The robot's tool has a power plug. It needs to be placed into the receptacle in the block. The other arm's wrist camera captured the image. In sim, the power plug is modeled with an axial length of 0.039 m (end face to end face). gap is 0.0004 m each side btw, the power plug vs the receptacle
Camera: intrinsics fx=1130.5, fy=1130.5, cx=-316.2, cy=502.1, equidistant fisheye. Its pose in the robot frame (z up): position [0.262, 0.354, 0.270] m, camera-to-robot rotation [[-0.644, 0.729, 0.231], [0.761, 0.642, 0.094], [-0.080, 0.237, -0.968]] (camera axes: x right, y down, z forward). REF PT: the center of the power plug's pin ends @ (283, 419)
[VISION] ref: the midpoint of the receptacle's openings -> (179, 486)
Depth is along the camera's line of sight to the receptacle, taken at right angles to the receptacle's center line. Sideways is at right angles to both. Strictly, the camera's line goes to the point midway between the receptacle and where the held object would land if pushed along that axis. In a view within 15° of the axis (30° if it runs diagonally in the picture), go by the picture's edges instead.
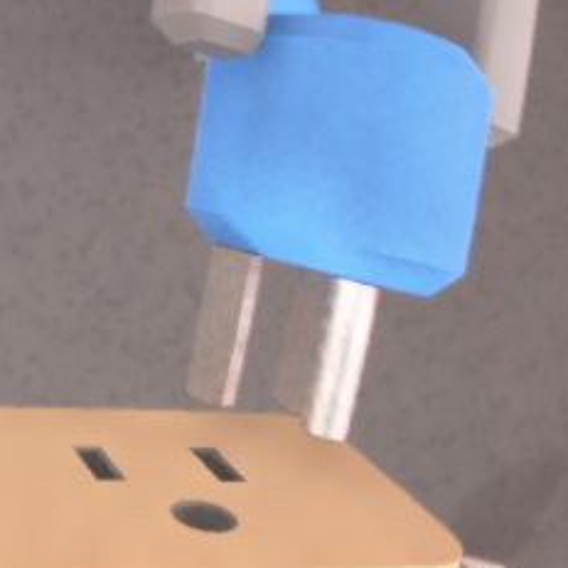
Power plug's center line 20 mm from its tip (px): (323, 224)
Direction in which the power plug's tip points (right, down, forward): [-0.11, 0.94, 0.33]
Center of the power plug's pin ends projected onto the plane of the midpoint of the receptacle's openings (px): (276, 451)
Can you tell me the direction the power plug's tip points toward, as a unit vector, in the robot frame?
[0.83, 0.55, -0.09]
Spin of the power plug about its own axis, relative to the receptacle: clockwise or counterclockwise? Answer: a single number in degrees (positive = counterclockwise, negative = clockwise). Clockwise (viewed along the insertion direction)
12
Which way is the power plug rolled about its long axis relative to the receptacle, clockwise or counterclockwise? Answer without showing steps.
Counterclockwise
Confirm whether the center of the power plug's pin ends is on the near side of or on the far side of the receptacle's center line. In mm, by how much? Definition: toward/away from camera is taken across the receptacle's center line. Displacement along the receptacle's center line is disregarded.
Far side, 15.0 mm
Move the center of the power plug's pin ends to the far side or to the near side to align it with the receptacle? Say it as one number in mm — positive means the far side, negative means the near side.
-15.0
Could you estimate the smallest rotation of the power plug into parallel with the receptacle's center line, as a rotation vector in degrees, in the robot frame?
[-4, 6, 5]
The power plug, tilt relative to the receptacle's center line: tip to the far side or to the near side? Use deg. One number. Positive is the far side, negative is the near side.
-9
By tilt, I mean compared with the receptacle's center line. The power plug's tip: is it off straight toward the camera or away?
Toward, by 9°.
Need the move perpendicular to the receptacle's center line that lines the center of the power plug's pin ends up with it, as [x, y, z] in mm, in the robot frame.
[10.7, -9.8, 9.5]
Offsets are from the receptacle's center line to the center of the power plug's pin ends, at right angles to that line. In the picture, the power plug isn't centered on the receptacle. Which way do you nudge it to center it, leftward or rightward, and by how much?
Leftward, 8.8 mm
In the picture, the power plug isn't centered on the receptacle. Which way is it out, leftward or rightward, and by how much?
Rightward, 8.8 mm
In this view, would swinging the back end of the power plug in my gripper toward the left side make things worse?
No
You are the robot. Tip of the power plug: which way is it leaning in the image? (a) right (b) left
b
